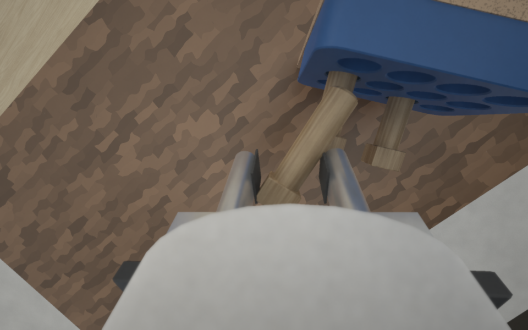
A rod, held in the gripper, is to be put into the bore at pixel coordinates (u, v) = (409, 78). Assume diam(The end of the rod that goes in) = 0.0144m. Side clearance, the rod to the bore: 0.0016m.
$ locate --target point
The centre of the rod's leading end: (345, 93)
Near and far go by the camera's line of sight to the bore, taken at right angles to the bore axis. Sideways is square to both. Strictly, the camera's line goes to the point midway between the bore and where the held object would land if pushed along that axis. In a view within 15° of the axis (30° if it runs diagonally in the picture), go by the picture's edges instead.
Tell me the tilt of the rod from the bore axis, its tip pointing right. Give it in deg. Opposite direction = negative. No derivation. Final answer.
17
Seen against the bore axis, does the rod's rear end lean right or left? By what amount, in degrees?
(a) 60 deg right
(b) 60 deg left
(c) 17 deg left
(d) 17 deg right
c
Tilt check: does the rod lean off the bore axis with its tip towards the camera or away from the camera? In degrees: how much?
Away, 8 deg
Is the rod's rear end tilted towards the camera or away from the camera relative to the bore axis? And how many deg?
Towards, 8 deg
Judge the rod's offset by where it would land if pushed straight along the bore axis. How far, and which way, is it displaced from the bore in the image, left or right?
23 mm left
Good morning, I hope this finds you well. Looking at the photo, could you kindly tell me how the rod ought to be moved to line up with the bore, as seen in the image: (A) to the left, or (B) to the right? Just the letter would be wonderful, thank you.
B
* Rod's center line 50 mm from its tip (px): (284, 184)
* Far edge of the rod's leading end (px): (344, 97)
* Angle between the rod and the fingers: 67 deg
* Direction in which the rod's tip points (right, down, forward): [0.53, -0.83, -0.17]
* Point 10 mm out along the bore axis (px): (401, 102)
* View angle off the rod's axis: 74 deg
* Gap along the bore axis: 11 mm
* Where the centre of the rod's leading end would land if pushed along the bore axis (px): (352, 67)
